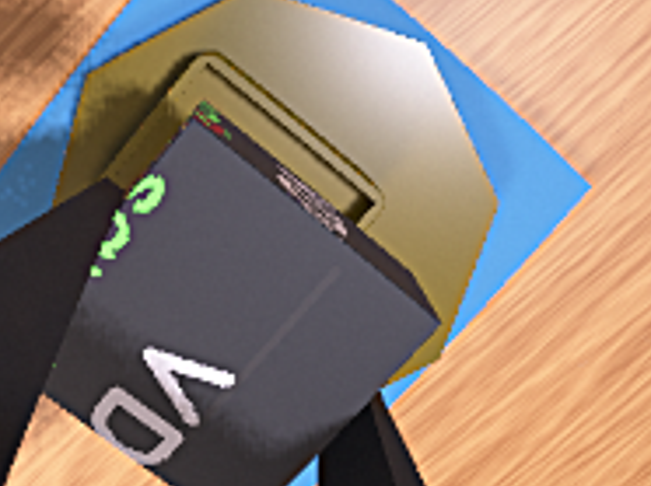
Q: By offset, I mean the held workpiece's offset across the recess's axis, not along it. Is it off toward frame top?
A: No
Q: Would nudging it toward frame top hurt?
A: No
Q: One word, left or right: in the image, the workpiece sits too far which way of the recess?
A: right
